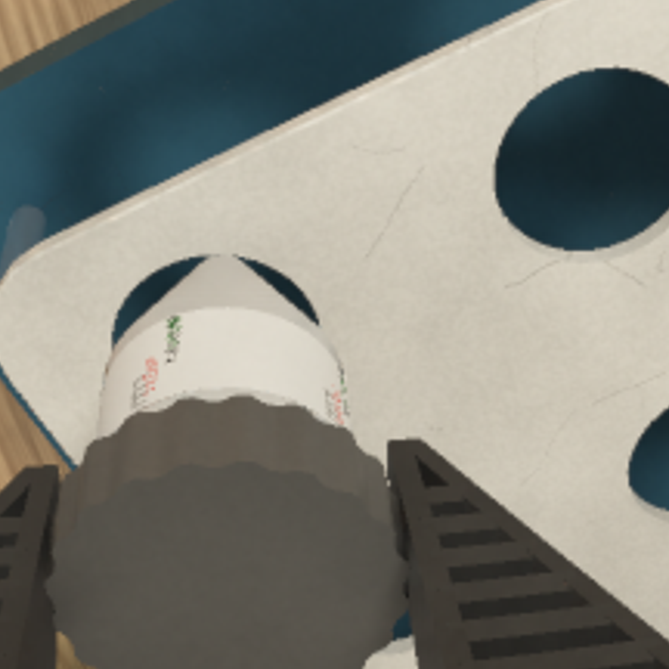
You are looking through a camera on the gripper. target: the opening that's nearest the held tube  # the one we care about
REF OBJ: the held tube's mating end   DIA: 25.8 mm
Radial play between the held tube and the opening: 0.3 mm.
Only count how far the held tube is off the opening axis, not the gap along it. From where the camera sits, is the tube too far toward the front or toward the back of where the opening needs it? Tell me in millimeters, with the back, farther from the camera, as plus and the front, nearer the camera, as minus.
-10 mm

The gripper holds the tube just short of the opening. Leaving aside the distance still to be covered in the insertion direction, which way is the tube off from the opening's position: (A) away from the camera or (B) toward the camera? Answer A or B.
B

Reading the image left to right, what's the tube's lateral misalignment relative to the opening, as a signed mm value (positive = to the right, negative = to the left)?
+1 mm
